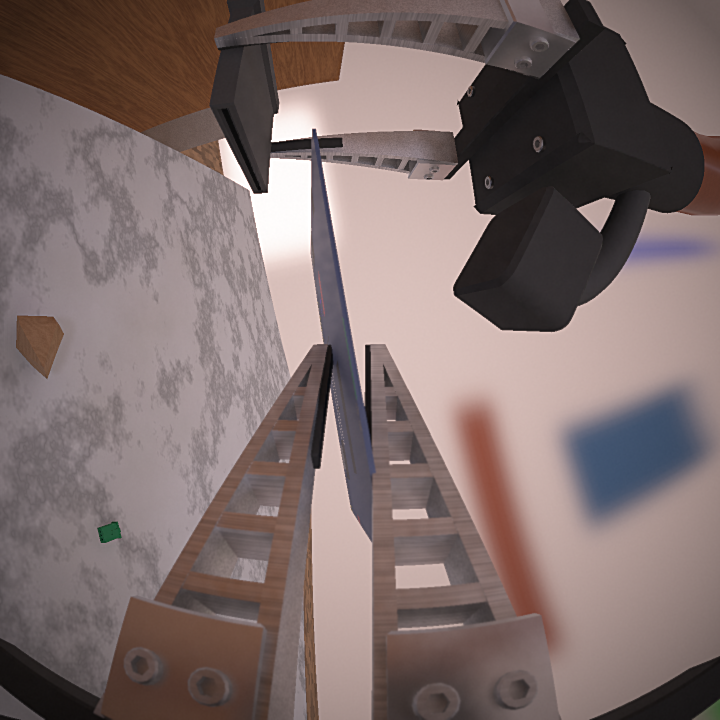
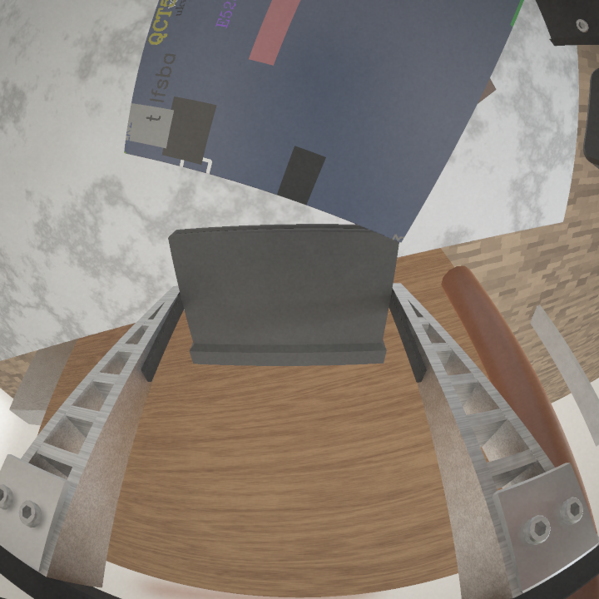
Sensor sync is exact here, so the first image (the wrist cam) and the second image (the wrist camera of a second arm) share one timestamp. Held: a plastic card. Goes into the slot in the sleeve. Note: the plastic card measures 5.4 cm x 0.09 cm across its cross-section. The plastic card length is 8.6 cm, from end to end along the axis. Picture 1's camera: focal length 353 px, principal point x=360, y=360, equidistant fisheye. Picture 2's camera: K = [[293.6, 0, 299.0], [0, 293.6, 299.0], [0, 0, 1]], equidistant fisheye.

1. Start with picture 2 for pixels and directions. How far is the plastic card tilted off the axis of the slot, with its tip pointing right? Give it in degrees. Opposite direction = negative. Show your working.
Tip at x=260, y=189
30 mm back along its center line: x=323, y=21
If it were straight, that would be at x=255, y=20
The difference has a component of 66.4 px right
At about 6.59 px/mm, that's 66.4 / 6.59 = 10.1 mm
Its tail end leans asin(10.1 / 30) = 20° that way, so its tip points left
Final answer: -20

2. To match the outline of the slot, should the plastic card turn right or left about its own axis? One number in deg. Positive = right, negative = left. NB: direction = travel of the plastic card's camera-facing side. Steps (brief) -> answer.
Across its tip, its midline runs from x=131, y=154 to x=394, y=239
Matched to the slot, that would run from x=128, y=155 to x=392, y=237
So it's rolled about 2° left
Final answer: 2

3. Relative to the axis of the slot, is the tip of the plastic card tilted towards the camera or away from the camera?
Away

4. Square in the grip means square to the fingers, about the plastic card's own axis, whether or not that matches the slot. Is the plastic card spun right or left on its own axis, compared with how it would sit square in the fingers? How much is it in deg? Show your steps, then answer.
Across its tip, its midline runs from x=131, y=154 to x=394, y=239
Square in the fingers, that would run from x=121, y=159 to x=388, y=230
So it's rolled about 8° left
Final answer: Left, 8 degrees

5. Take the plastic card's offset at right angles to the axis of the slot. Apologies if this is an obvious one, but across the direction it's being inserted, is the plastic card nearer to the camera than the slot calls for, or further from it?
nearer

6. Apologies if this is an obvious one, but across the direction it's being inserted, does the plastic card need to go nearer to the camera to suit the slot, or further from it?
further
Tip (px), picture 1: x=312, y=201
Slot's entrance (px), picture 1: x=245, y=160
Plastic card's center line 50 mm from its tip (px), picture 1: x=338, y=373
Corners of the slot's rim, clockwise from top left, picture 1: x=221, y=112, x=227, y=111, x=261, y=191, x=257, y=191
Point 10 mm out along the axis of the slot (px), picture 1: x=242, y=190
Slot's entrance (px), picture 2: x=282, y=227
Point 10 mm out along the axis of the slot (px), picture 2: x=280, y=187
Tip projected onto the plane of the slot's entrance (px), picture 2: x=264, y=259
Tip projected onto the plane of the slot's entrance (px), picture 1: x=313, y=160

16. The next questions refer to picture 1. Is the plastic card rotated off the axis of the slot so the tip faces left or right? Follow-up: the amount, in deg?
Left, 5 degrees

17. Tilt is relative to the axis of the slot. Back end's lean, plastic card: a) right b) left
a
